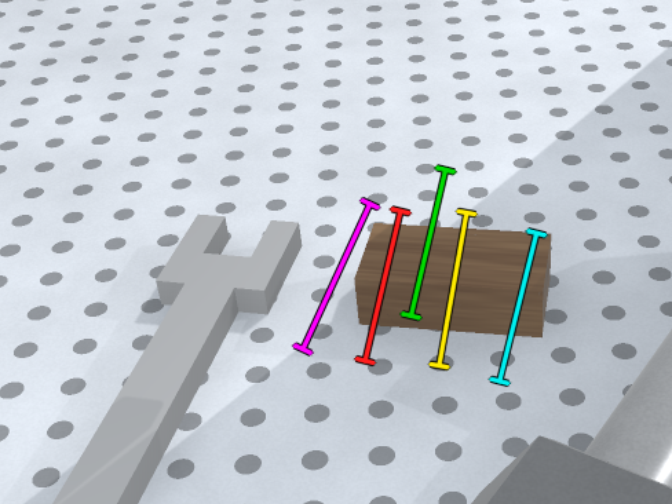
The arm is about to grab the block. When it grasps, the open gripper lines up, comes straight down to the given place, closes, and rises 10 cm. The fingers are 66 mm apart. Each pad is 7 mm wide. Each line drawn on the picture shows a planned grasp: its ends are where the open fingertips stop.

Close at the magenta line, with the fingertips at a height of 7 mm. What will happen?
The fingers miss it, and close on air.
